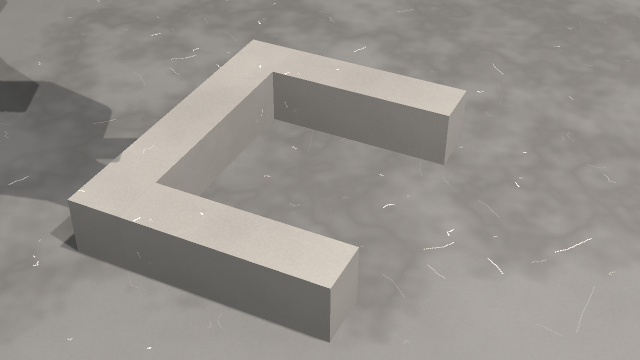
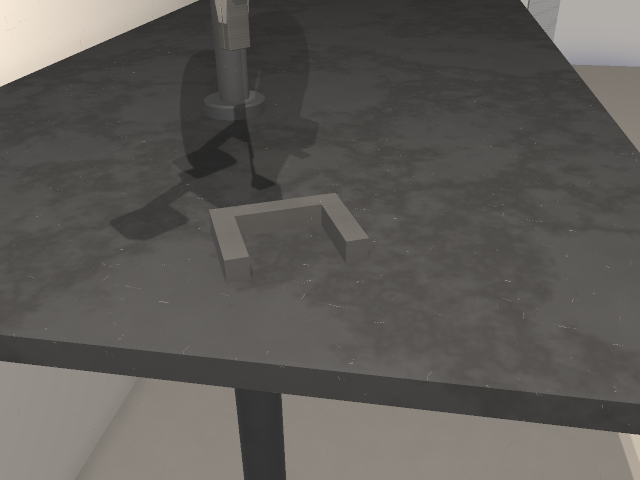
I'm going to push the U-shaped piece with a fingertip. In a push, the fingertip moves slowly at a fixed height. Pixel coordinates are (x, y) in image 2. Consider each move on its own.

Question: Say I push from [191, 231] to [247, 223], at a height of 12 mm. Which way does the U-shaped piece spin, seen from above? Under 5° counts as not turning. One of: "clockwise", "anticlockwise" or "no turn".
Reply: clockwise

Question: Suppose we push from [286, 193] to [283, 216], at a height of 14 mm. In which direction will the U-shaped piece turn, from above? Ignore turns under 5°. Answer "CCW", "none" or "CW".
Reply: none

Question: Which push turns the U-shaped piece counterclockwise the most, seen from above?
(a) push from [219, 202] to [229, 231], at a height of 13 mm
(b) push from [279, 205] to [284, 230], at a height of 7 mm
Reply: (a)

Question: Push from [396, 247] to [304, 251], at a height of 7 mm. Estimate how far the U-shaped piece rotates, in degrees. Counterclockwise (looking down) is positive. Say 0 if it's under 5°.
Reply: -24

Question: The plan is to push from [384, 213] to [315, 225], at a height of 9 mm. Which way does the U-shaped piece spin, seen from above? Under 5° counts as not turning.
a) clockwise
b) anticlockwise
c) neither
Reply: c

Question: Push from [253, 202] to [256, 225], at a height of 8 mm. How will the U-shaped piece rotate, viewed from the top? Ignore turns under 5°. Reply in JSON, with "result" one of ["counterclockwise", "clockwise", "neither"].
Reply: {"result": "counterclockwise"}

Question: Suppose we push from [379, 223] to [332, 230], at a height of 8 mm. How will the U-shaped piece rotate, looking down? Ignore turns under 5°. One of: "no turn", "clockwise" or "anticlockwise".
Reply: no turn

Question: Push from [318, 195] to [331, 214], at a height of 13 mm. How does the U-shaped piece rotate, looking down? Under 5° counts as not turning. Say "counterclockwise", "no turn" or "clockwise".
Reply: clockwise

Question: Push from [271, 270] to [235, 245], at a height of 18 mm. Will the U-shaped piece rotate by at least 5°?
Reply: Yes.
